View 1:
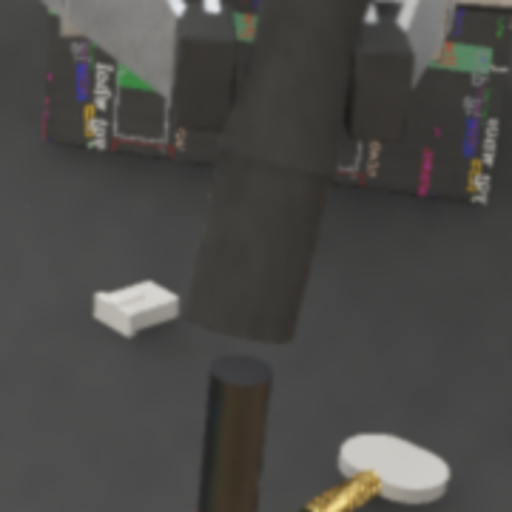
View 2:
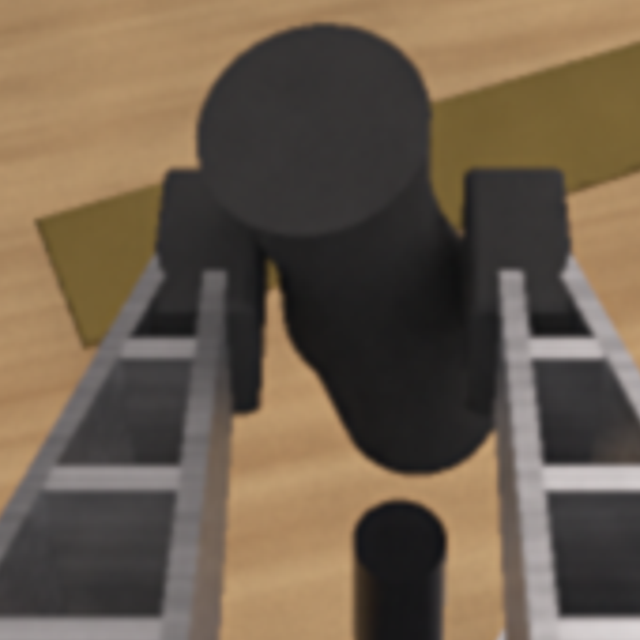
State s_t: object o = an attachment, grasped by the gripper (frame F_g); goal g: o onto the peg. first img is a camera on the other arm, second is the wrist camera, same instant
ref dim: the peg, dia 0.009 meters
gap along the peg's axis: 10.7 mm
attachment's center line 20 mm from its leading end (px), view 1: [271, 182]
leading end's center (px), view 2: [420, 396]
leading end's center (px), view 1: [237, 328]
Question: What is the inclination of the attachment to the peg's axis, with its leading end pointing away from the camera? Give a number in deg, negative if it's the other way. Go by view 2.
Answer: 17
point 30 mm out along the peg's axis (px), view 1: [261, 172]
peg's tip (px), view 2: [399, 540]
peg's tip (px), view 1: [241, 369]
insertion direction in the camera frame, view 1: [-0.09, 0.85, 0.53]
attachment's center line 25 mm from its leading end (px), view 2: [376, 285]
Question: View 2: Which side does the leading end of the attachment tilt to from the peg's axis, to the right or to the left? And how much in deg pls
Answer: 9 degrees right
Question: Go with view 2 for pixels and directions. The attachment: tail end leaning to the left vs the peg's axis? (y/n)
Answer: yes
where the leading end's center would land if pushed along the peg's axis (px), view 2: [419, 466]
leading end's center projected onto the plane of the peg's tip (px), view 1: [230, 397]
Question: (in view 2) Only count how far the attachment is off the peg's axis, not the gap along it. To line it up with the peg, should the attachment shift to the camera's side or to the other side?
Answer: the camera's side
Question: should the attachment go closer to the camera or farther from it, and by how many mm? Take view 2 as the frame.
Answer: closer to the camera, 8.2 mm
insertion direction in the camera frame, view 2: [0.00, 0.77, 0.64]
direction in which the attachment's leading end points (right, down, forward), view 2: [0.16, 0.54, 0.83]
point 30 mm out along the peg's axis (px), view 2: [402, 329]
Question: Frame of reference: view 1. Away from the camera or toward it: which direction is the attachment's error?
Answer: Toward the camera.
